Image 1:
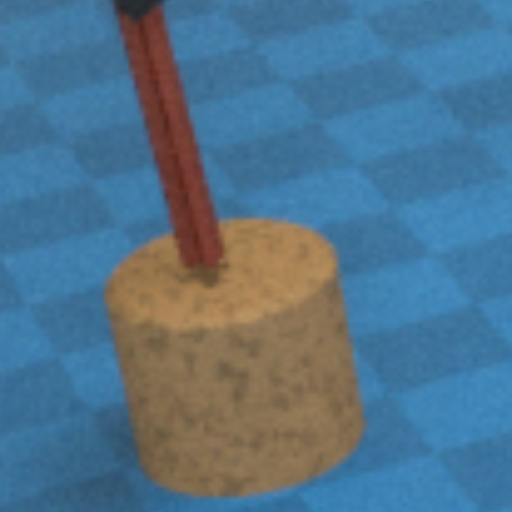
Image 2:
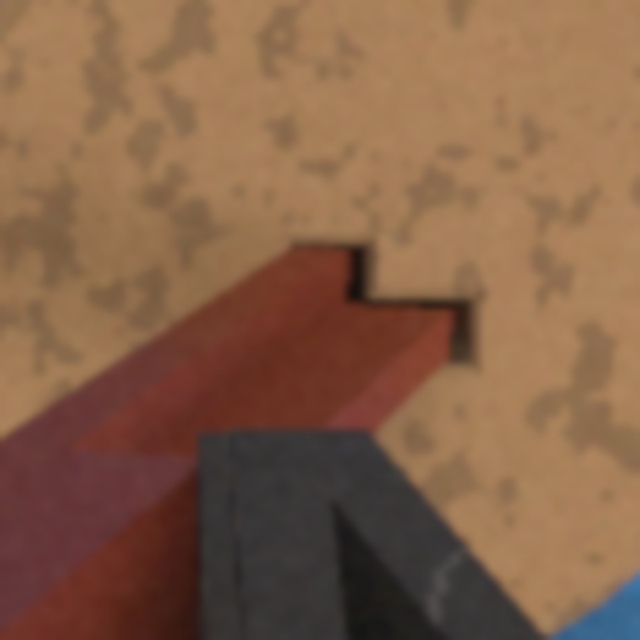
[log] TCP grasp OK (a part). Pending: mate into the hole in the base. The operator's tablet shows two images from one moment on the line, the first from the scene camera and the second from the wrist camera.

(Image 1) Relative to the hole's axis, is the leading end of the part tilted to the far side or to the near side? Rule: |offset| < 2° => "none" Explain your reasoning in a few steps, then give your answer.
If it were straight, the part would be seen about 65° from end-on
It's seen about 79° from end-on
Its back end leans 79 - 65 = 14° to the far side, so its leading end points to the near side
Answer: near side

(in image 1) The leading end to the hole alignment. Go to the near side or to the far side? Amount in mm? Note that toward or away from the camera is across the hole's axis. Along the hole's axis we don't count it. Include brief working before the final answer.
Leading end at (208, 264), hole at (208, 276)
Gap along the axis ≈ 2.1 mm
Pushed straight in, it lands at (210, 274)
Its miss has a component of 1.7 px to the far side
Scale that way ≈ 2.1 px/mm
Offset = 1.7 / 2.1 = 0.8 mm
Answer: 0.8 mm to the near side

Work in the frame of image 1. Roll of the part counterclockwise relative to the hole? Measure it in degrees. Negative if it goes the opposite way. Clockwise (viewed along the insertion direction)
-1

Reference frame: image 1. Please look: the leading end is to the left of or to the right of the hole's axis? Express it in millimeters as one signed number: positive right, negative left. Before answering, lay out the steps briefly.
Leading end at (208, 264), hole at (208, 276)
Gap along the axis ≈ 2.1 mm
Pushed straight in, it lands at (210, 274)
Its miss has a component of 2.6 px right
Scale that way ≈ 4.94 px/mm
Offset = 2.6 / 4.94 = 0.5 mm
Answer: +0.5

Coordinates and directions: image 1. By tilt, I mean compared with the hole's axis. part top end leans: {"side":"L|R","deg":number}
{"side":"L","deg":4}

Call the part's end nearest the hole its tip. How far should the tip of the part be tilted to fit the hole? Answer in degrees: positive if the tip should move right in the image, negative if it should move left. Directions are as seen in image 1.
-4°

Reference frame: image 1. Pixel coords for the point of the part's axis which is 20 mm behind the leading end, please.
(183, 168)

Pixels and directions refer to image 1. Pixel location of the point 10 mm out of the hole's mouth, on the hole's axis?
(199, 231)

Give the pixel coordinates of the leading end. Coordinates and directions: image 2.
(371, 327)

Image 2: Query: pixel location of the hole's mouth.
(382, 333)

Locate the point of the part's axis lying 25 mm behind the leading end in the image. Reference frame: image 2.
(259, 424)

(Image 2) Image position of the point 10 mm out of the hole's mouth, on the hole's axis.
(389, 368)

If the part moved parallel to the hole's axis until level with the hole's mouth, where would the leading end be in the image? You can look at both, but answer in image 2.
(369, 320)

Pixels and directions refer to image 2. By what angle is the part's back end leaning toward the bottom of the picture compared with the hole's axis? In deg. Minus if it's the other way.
+1
